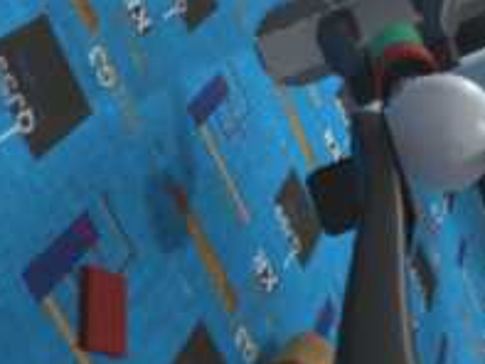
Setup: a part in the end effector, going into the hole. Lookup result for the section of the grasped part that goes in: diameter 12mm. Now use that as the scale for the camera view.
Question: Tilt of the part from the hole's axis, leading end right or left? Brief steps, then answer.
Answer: Leading end at [414, 101]
30 mm back along its center line: [446, 140]
If it were straight, that would be at [427, 140]
The difference has a component of 19.7 px right
At about 5.41 px/mm, that's 19.7 / 5.41 = 3.6 mm
Its tail end leans asin(3.6 / 30) = 7° that way, so its leading end points left
Answer: Left
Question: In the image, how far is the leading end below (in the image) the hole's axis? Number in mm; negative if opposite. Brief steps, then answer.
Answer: Leading end at [414, 101], hole at [408, 84]
Gap along the axis ≈ 10.3 mm
Pushed straight in, it lands at [410, 90]
Its miss has a component of 5.8 px down in the image
Scale that way ≈ 4.25 px/mm
Offset = 5.8 / 4.25 = 1.4 mm
Answer: 1.4
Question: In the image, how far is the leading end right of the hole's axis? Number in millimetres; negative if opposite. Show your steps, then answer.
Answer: Leading end at [414, 101], hole at [408, 84]
Gap along the axis ≈ 10.3 mm
Pushed straight in, it lands at [410, 90]
Its miss has a component of 2.6 px right
Scale that way ≈ 4.34 px/mm
Offset = 2.6 / 4.34 = 0.6 mm
Answer: 0.6
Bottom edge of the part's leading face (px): [413, 126]
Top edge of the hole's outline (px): [409, 56]
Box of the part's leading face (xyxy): [388, 75, 439, 126]
